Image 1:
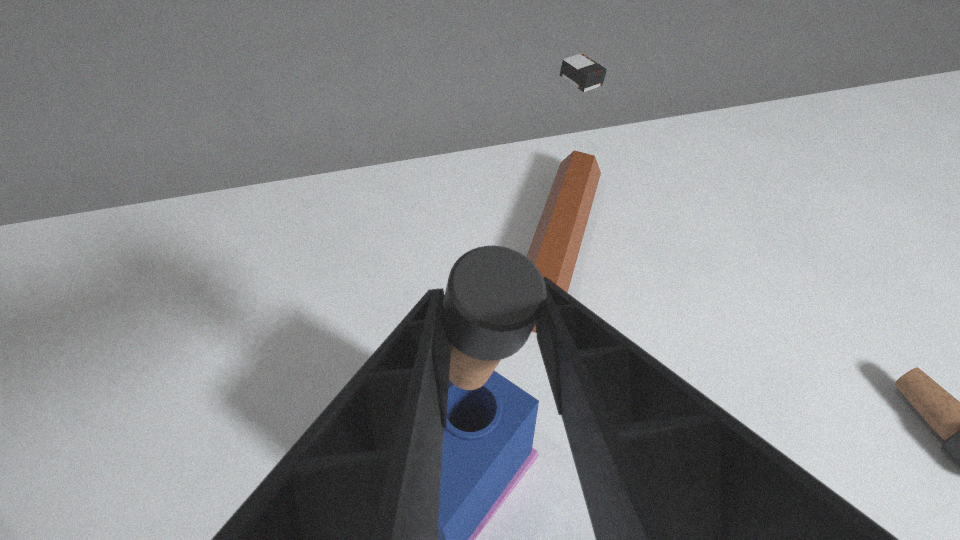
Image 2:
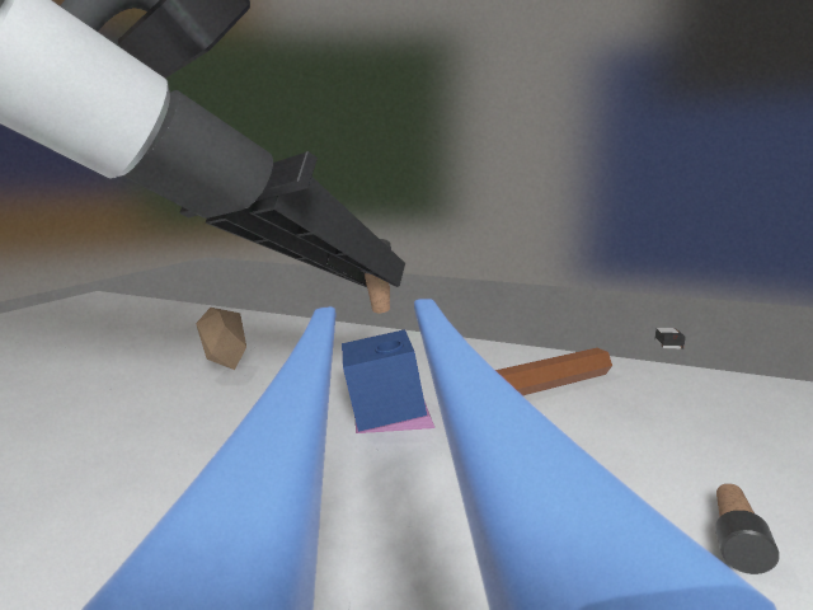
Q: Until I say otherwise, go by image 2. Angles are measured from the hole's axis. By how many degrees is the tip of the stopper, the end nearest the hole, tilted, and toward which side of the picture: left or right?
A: 4° to the left

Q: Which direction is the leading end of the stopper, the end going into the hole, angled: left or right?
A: left

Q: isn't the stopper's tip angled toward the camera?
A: no
